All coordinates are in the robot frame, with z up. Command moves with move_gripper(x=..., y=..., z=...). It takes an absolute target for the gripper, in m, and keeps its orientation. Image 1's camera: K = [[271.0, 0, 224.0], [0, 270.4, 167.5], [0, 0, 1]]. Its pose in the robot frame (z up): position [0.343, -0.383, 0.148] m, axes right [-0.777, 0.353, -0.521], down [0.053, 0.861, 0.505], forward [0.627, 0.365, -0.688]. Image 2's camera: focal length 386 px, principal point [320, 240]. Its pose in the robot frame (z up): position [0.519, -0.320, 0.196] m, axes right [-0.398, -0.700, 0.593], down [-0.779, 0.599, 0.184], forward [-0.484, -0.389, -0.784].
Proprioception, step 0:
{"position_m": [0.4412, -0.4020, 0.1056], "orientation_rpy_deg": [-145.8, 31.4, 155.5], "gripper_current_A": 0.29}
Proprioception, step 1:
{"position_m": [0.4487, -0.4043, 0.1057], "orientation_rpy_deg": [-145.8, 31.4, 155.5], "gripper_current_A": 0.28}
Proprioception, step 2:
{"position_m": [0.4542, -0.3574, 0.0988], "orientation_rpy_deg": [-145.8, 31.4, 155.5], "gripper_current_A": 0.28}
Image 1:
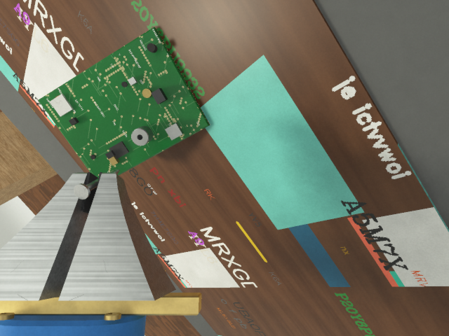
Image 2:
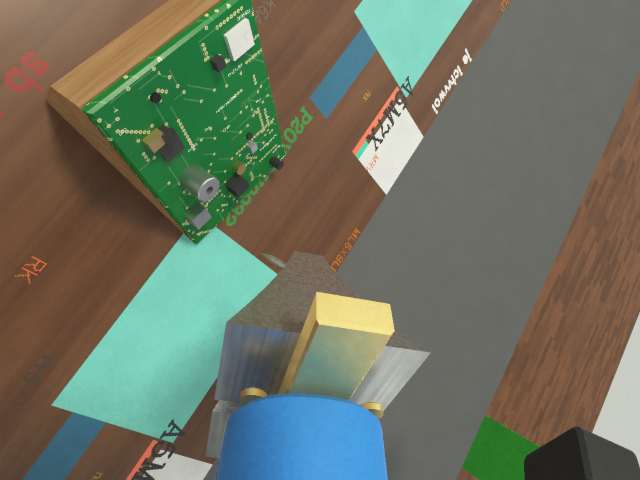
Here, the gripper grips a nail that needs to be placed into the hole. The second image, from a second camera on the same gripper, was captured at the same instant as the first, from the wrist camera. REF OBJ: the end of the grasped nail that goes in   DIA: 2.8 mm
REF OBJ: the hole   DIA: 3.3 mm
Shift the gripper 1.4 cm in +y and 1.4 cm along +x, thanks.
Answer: move_gripper(x=0.4682, y=-0.3434, z=0.0988)

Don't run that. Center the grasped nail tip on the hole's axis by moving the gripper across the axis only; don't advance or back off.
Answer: move_gripper(x=0.4521, y=-0.3660, z=0.0962)

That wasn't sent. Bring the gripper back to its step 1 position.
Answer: move_gripper(x=0.4487, y=-0.4043, z=0.1057)
